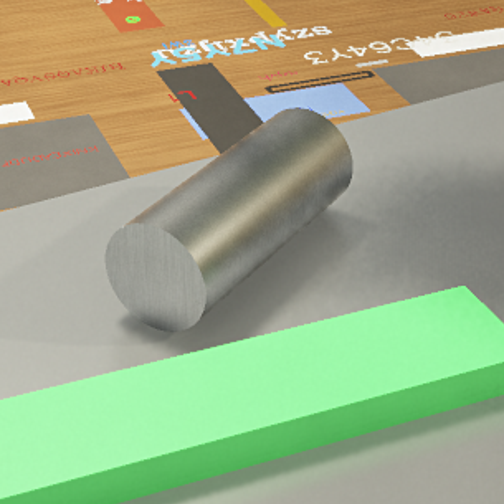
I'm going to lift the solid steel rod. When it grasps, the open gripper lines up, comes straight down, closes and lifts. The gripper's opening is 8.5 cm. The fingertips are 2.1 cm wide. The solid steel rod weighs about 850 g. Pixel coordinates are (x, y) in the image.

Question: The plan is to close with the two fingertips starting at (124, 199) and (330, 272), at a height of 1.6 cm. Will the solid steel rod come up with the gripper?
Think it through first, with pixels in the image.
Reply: Way in: clear.
The fingers overlap it by 2.2 cm from their tips.
Width at the pads: 3.9 cm
Once gripped, the pads press on it about 5° from head-on.
Weight: about 850 g
Center of mass: (236, 212), 1.0 cm horizontally from the middle of where it's gripped
The pads can hold that.
Answer: Yes
